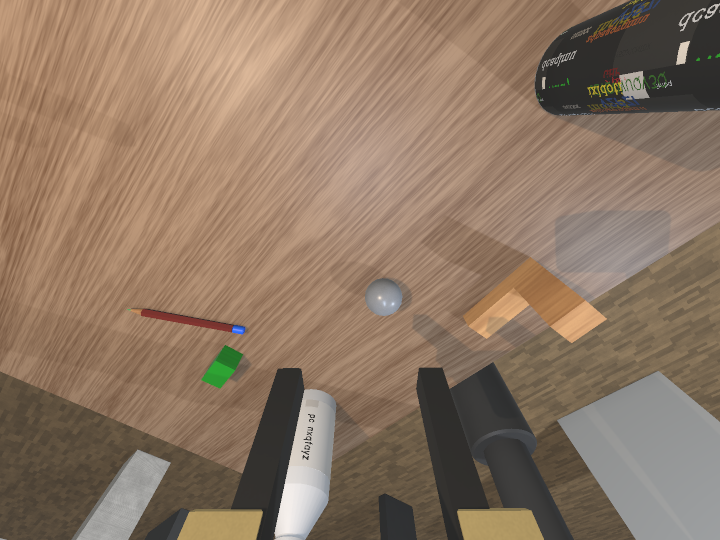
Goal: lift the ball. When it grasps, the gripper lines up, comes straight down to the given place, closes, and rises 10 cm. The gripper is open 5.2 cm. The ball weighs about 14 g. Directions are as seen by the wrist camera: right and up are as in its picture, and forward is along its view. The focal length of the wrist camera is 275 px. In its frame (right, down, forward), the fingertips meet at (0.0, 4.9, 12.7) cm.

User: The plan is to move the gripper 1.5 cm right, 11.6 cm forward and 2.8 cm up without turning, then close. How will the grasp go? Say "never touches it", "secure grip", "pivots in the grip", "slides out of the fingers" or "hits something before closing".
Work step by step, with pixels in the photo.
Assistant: Open fingertips: (348, 293) and (406, 292)
Their height above the table: 3.5 cm
Way in: clear.
Between the pads: nothing. They close 0.1 cm short of it.
Answer: never touches it
